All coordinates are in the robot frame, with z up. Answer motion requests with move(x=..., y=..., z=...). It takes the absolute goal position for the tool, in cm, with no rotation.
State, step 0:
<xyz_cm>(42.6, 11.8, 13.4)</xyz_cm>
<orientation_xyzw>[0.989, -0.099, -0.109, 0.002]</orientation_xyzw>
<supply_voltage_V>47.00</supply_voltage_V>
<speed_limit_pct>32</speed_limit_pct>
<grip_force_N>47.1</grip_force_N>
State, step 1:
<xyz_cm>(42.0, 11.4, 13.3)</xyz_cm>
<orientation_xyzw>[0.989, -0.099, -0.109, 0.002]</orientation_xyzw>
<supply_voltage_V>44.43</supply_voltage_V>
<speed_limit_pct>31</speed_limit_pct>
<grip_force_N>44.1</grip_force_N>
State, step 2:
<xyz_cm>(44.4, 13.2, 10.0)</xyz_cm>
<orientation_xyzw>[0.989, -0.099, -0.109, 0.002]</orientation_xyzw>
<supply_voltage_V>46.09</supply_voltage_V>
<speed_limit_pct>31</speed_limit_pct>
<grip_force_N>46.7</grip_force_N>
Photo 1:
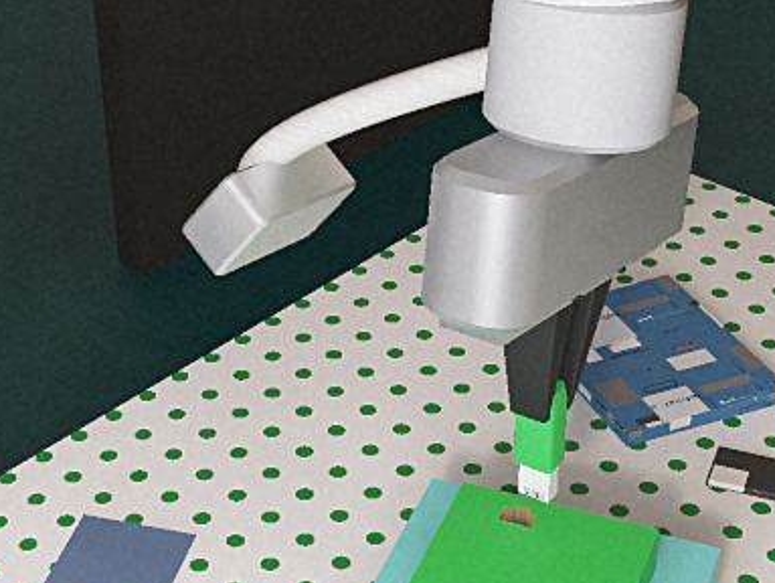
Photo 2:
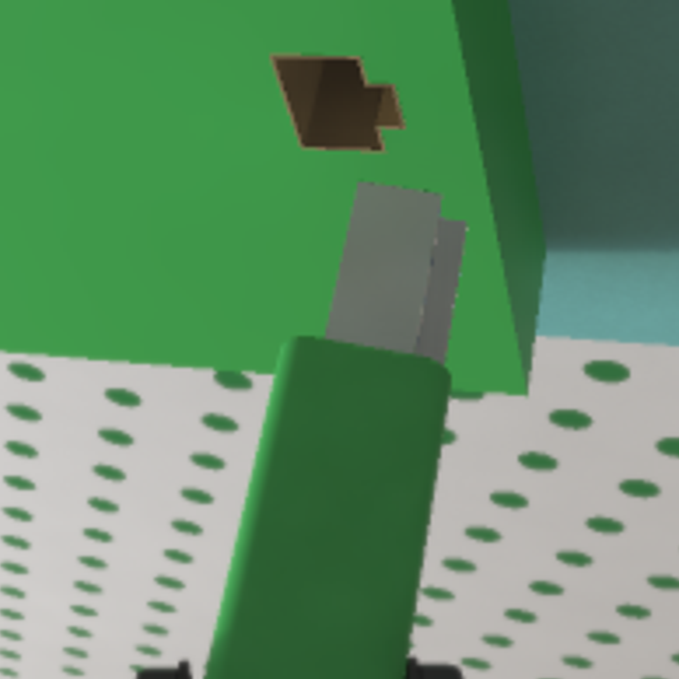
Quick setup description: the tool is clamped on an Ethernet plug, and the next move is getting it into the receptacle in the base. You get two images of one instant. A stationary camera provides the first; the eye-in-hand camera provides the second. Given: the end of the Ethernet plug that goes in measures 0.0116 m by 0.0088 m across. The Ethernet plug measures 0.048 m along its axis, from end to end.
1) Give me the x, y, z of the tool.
(44.4, 13.2, 10.0)

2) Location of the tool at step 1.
(42.0, 11.4, 13.3)
